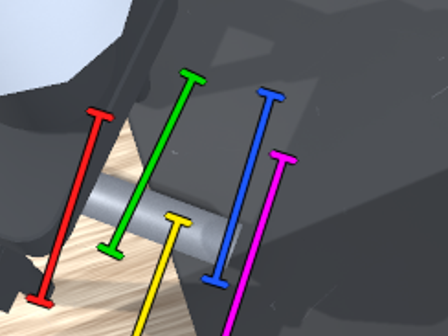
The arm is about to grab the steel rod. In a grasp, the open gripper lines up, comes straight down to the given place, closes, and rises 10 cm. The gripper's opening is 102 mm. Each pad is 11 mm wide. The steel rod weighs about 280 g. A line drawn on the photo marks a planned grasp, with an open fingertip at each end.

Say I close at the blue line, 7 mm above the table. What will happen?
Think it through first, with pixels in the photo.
Open fingertips: [214, 281] and [271, 94]
Way in: clear.
The fingers overlap it by 17 mm from their tips.
Width at the pads: 23 mm
Once gripped, the pads press on it about 10° from head-on.
Weight: about 280 g
Center of mass: [158, 218], 38 mm horizontally from the middle of where it's gripped
The pads can hold that.
Answer: It's held firmly, and lifts cleanly.
